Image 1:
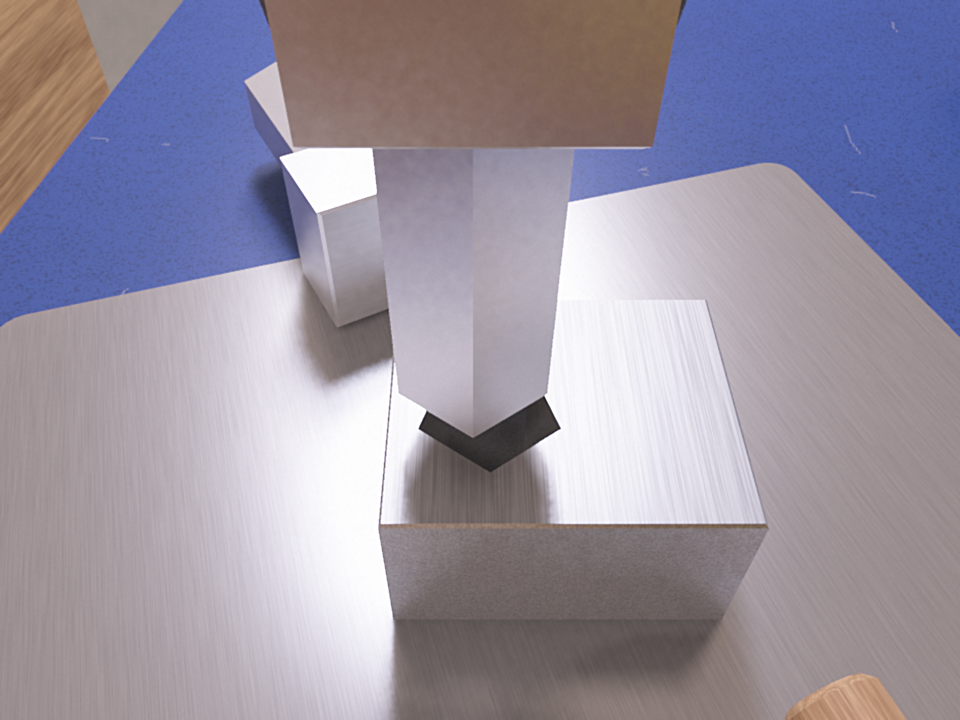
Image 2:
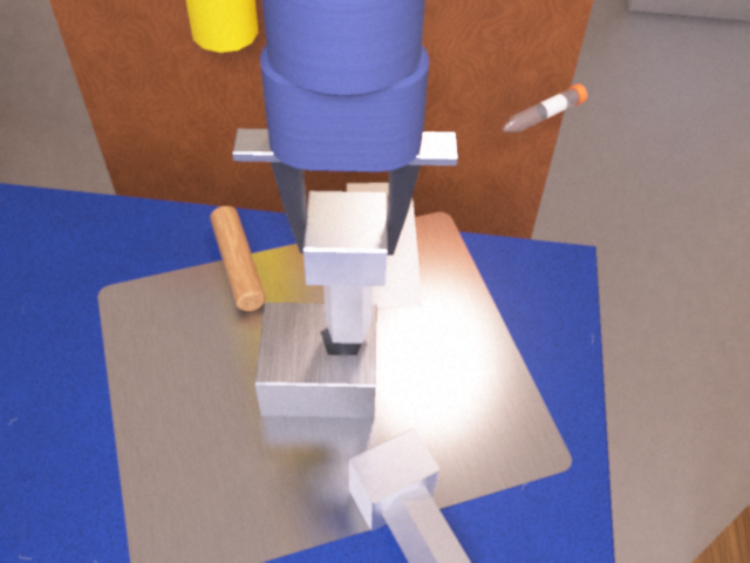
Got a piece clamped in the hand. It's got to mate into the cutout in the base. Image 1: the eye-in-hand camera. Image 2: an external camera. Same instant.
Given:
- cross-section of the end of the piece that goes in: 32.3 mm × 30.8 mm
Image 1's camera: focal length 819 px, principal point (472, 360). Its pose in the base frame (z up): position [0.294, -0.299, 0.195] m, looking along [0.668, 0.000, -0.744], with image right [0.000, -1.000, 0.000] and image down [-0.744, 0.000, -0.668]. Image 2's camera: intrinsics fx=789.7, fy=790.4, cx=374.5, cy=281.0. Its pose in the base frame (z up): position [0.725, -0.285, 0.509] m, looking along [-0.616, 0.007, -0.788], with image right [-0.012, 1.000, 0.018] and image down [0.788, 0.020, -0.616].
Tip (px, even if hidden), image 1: (472, 377)
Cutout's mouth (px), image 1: (489, 410)
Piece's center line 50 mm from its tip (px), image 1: (472, 195)
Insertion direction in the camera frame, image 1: [0.00, 0.67, 0.74]
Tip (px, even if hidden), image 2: (348, 327)
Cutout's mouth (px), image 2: (343, 338)
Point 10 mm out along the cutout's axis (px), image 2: (342, 330)
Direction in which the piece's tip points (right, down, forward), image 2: [-0.02, 0.63, 0.78]
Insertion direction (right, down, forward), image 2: [-0.02, 0.62, 0.79]
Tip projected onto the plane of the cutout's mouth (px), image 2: (348, 337)
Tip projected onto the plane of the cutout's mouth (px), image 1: (472, 413)

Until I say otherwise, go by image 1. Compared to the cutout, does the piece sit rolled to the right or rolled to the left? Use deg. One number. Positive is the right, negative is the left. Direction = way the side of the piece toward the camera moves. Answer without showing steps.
0

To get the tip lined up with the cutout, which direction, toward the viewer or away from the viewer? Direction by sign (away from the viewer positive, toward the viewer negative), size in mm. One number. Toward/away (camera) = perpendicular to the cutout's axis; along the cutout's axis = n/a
0.9

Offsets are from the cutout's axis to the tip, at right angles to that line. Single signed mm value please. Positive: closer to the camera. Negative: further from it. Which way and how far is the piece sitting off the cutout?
0.9

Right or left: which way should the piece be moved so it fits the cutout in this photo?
right

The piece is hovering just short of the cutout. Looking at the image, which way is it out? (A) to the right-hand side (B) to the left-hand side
B

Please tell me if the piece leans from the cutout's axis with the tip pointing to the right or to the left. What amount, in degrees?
0°

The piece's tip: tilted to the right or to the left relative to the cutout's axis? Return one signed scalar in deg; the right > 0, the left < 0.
0

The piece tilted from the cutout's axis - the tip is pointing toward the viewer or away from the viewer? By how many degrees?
Away, 1°
